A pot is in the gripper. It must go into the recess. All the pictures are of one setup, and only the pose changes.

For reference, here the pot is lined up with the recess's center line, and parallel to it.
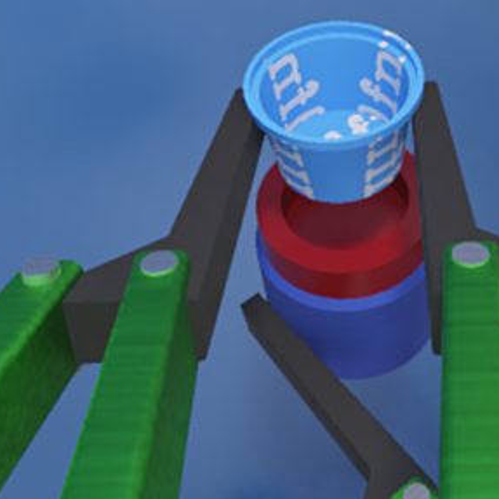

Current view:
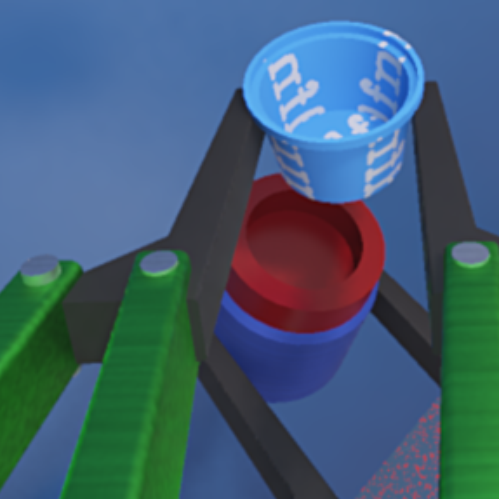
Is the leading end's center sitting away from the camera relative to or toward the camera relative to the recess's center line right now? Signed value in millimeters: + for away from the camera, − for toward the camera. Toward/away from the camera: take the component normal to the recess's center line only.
-1.9
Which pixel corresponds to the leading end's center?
(340, 153)
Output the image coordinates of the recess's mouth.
(305, 236)
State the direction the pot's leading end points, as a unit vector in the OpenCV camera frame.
[0.05, 0.74, 0.67]
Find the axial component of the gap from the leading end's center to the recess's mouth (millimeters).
30.7 mm

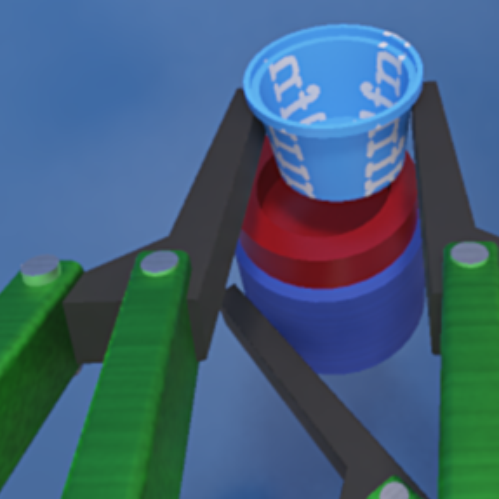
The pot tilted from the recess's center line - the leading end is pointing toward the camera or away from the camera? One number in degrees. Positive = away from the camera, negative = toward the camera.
-6
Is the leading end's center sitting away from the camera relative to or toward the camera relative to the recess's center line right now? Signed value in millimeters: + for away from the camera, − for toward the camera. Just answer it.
1.8
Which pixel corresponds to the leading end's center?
(341, 156)
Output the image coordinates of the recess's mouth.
(323, 182)
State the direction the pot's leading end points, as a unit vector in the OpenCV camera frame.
[0.07, 0.81, 0.58]
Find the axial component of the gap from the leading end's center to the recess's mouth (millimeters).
5.1 mm

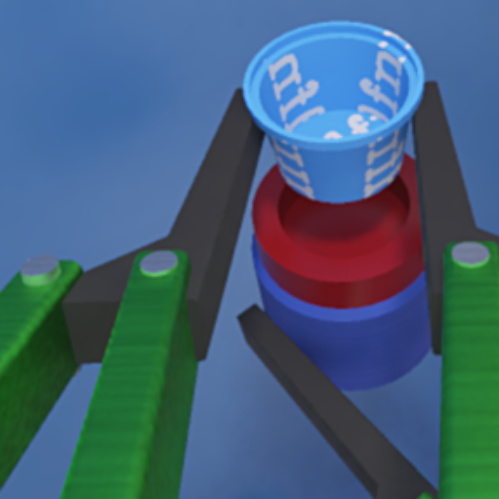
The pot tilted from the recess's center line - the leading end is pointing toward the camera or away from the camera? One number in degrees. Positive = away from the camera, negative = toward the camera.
0
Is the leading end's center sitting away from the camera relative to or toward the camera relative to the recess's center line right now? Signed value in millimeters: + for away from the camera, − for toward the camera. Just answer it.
4.2
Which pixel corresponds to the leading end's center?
(340, 153)
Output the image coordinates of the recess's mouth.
(343, 203)
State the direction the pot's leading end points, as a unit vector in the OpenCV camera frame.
[0.05, 0.74, 0.67]
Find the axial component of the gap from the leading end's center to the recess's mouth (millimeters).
10.2 mm

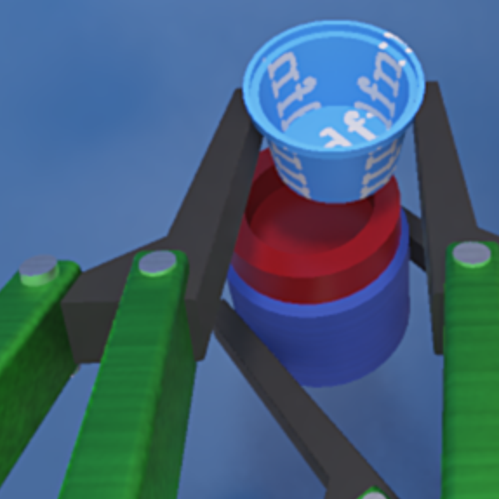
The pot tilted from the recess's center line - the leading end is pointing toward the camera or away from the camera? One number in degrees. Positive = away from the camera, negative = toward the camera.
5
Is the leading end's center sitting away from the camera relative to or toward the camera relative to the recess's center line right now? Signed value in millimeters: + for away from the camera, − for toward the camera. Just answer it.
2.1
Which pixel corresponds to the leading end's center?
(336, 151)
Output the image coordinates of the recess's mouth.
(309, 201)
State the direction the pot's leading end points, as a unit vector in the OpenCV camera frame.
[0.01, 0.69, 0.73]
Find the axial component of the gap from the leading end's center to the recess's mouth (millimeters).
11.5 mm

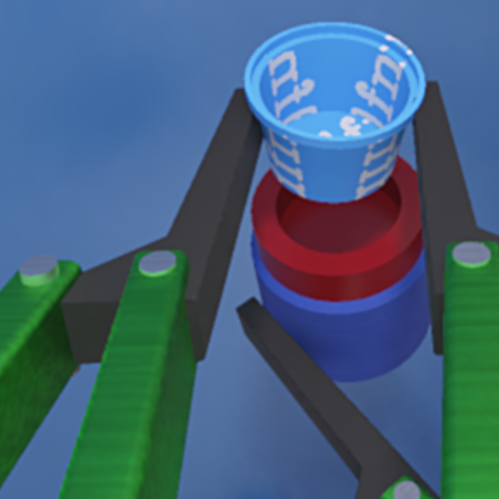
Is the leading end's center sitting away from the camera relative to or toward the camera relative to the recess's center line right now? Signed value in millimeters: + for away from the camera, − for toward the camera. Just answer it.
-2.1
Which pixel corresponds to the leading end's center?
(332, 154)
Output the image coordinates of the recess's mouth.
(338, 202)
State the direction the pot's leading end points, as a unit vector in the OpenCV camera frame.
[-0.05, 0.75, 0.66]
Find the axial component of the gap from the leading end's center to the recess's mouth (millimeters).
16.9 mm

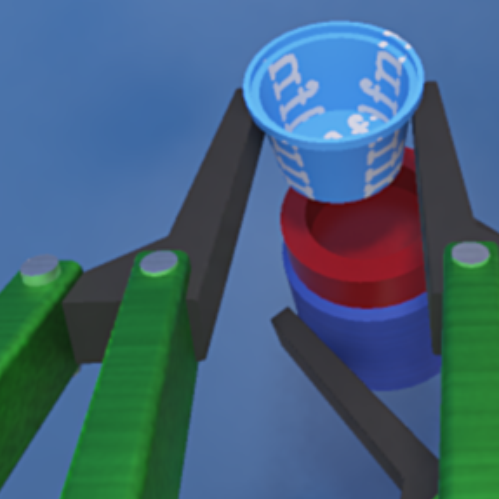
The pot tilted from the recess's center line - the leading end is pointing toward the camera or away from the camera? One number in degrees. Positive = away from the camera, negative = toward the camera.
2
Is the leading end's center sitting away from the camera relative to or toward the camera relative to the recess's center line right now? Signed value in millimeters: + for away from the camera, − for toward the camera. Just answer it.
1.5
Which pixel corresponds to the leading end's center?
(340, 153)
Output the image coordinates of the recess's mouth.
(368, 206)
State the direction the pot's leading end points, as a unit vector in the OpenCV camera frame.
[0.05, 0.74, 0.67]
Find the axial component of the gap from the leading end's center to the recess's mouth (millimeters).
15.4 mm
